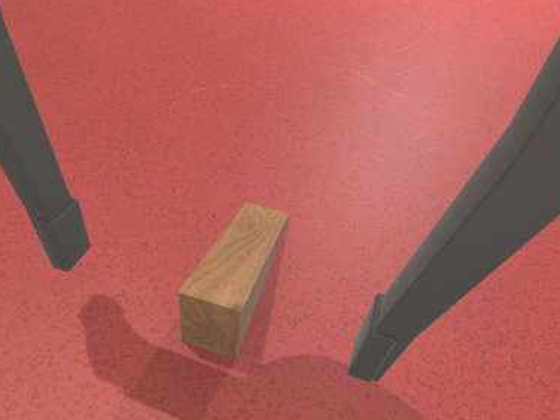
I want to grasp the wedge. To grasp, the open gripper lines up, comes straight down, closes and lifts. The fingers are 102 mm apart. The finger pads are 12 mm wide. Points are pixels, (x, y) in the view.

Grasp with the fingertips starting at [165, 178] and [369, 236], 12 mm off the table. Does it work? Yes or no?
No
